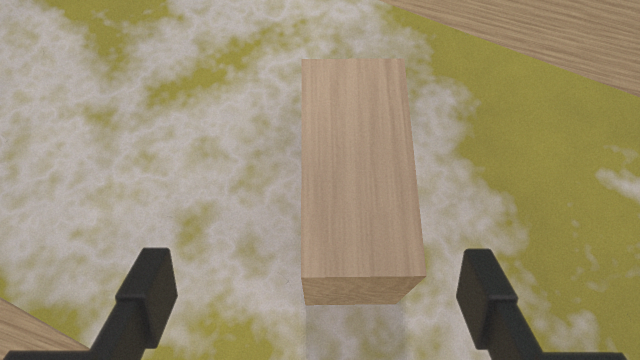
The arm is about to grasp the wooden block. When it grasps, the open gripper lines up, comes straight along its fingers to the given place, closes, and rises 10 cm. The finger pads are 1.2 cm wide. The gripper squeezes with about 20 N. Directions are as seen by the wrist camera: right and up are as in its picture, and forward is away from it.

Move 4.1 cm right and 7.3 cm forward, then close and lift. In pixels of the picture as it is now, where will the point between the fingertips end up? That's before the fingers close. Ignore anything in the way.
(419, 235)

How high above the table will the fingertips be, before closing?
6.1 cm

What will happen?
A finger hits the wooden block on the way in.

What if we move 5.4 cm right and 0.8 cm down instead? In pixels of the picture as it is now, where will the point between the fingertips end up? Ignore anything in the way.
(538, 306)

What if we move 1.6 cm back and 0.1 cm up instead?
(316, 281)
